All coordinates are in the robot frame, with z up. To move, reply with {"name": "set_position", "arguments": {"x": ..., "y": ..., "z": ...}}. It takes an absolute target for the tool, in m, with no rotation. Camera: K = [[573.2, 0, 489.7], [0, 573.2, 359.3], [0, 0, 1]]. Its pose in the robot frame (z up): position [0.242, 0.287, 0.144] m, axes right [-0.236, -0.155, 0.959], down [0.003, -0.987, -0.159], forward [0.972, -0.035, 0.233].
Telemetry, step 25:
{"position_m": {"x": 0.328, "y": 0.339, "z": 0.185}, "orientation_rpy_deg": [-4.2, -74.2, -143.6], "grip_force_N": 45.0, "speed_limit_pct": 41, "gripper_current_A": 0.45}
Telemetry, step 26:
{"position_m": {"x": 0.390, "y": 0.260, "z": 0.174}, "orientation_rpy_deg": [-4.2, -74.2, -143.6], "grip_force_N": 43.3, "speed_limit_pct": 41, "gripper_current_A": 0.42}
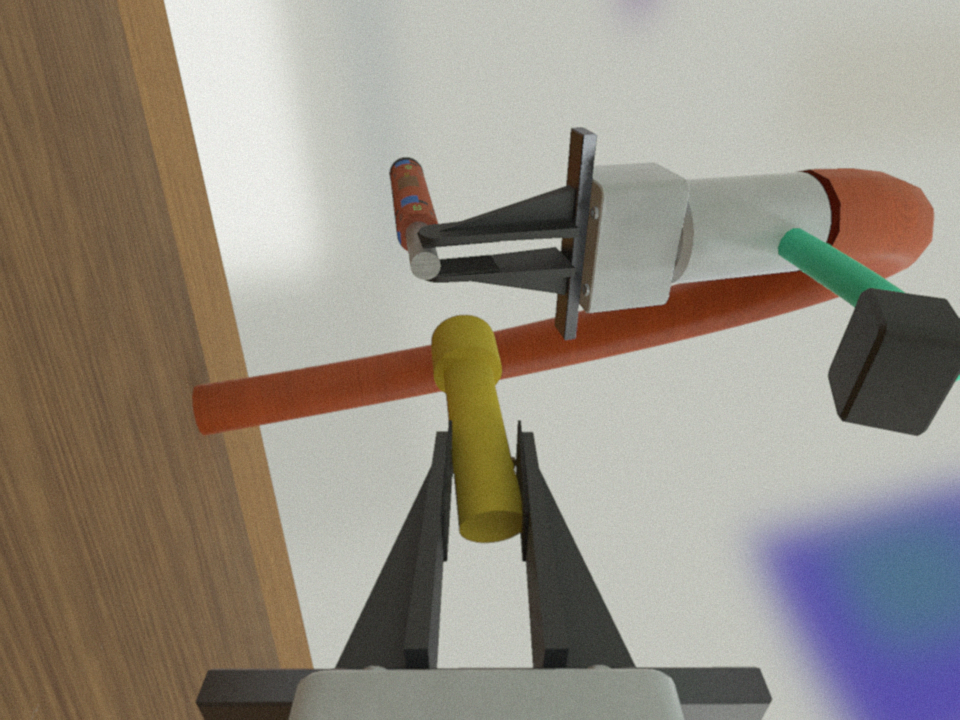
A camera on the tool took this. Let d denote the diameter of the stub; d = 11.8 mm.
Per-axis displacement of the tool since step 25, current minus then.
{"x": 0.062, "y": -0.079, "z": -0.011}
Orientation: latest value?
[-4.2, -74.2, -143.6]
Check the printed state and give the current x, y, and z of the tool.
{"x": 0.390, "y": 0.260, "z": 0.174}
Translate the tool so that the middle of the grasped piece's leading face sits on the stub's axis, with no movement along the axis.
{"name": "set_position", "arguments": {"x": 0.389, "y": 0.263, "z": 0.167}}
